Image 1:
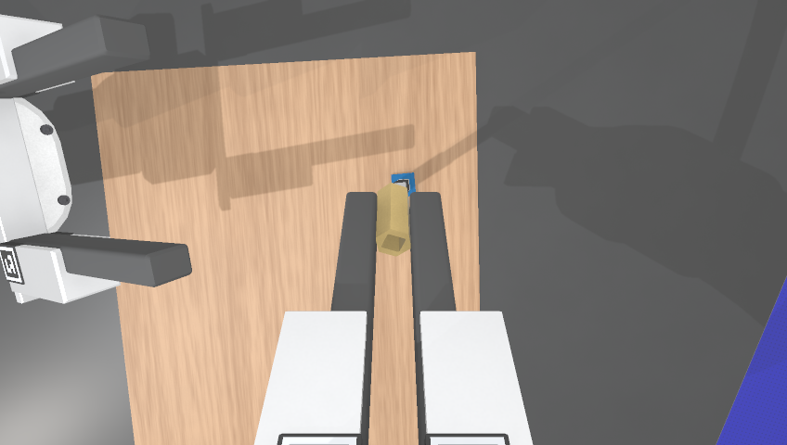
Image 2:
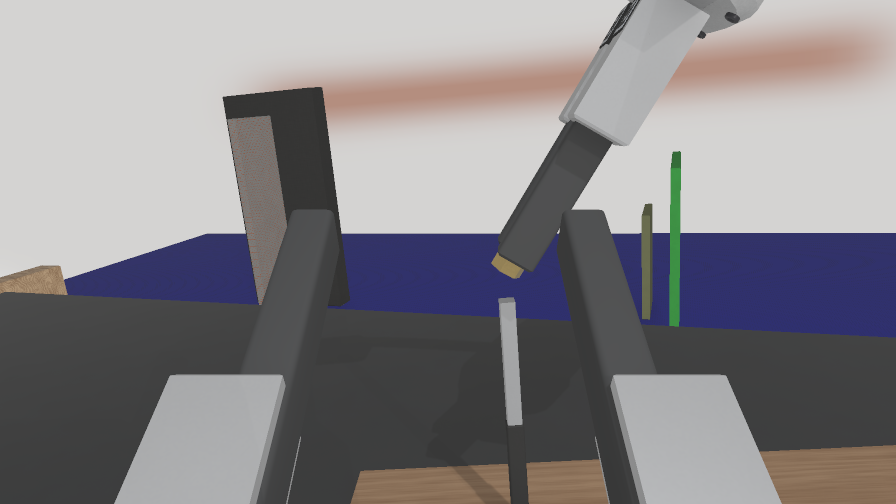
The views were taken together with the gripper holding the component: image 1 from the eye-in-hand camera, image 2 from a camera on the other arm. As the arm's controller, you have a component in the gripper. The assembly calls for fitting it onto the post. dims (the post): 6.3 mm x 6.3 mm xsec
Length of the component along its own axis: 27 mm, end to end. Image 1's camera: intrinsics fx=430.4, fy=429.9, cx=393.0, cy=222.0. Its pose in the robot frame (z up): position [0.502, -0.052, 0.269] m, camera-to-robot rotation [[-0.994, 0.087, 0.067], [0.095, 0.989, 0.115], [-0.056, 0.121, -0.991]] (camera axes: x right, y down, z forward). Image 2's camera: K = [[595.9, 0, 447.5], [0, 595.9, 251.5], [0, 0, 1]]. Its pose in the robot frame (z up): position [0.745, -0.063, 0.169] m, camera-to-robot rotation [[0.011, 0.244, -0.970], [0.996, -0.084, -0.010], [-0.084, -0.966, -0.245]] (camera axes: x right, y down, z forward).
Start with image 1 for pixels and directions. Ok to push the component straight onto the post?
Not yet. Tilt the component's rear end 3° left and 34° toward the top of the picture, pivoting on its leading end. Roll it 28° counterclockwise, as seen from its rear end. Then guide it straight on.
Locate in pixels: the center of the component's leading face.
[393, 195]
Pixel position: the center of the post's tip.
[395, 194]
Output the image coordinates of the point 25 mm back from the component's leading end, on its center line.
[393, 239]
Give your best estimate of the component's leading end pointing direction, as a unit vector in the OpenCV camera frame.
[0.00, -0.66, 0.76]
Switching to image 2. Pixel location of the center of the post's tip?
[506, 300]
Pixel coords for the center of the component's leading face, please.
[504, 270]
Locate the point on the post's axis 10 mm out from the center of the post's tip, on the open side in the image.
[505, 277]
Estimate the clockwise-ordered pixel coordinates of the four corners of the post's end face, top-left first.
[498, 298], [513, 297], [515, 302], [499, 303]
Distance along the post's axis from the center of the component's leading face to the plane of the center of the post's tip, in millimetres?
13 mm
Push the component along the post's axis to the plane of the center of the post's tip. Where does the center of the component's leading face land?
[506, 300]
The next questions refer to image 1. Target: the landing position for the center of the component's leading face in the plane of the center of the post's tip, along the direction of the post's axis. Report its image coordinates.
[395, 194]
